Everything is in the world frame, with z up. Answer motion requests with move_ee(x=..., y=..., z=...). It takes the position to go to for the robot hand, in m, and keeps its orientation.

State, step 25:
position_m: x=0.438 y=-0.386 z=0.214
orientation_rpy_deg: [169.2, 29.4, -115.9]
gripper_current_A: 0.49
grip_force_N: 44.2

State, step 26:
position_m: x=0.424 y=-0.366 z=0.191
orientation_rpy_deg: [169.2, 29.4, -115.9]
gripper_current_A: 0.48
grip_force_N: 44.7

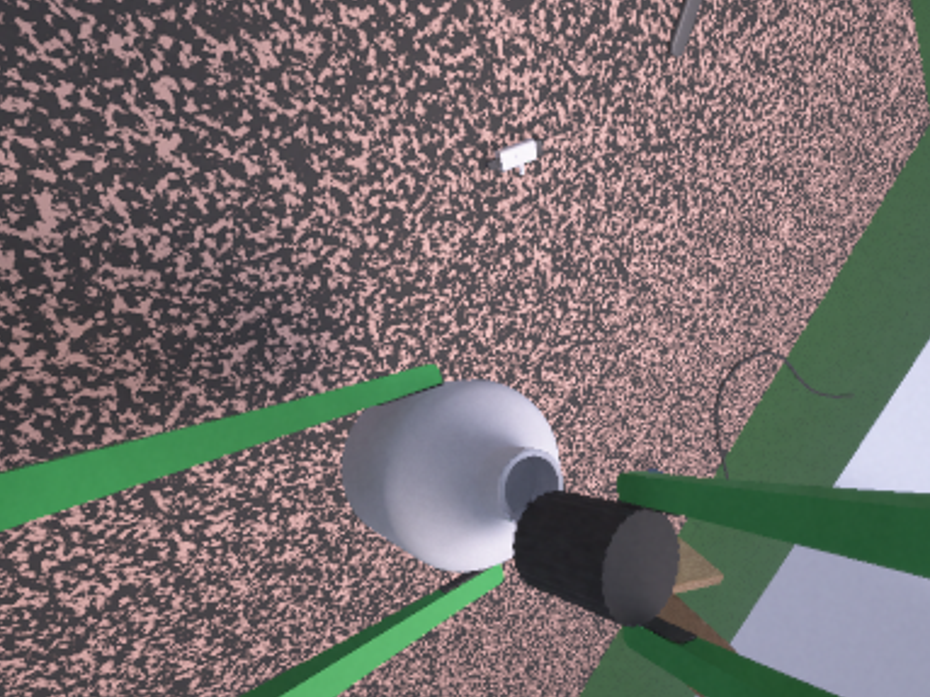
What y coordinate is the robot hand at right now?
-0.366 m
